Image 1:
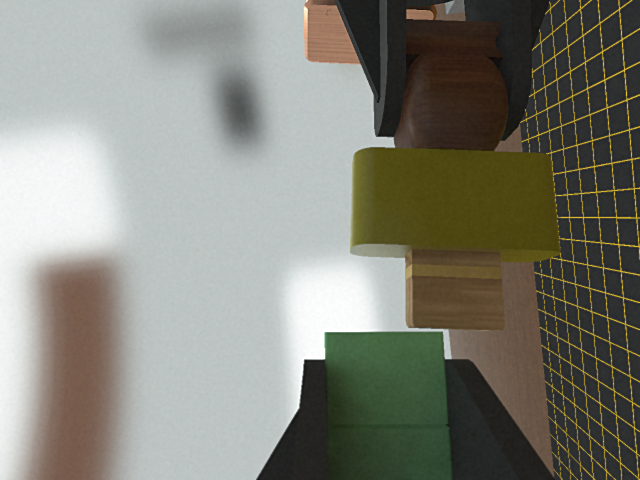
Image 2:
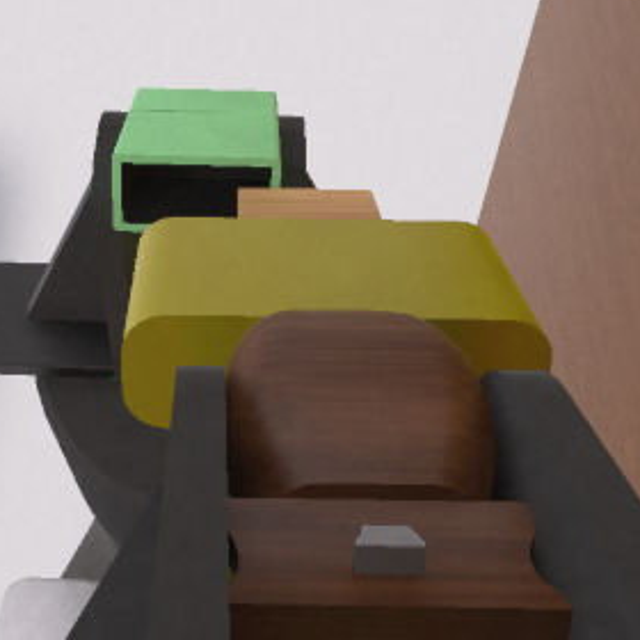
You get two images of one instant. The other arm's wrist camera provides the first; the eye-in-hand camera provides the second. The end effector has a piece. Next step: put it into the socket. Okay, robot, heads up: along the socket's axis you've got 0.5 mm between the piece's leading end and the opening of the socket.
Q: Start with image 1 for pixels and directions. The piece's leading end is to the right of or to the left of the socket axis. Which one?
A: right

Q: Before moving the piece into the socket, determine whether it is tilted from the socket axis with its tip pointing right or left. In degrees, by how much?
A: 2° left

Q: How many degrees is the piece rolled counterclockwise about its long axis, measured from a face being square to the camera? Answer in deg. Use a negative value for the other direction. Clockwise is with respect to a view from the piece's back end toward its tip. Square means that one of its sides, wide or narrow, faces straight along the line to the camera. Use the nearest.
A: +18
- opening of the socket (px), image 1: [380, 331]
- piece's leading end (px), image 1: [453, 329]
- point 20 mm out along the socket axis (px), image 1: [377, 241]
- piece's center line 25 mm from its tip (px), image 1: [449, 216]
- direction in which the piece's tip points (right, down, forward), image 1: [-0.04, 0.97, -0.23]
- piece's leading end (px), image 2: [303, 210]
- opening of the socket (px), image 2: [195, 195]
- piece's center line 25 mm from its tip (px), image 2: [321, 307]
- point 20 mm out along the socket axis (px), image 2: [185, 266]
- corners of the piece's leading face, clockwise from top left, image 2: [241, 188], [367, 189], [364, 231], [240, 230]
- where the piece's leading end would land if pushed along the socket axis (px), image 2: [303, 208]
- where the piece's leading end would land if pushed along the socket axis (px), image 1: [453, 331]
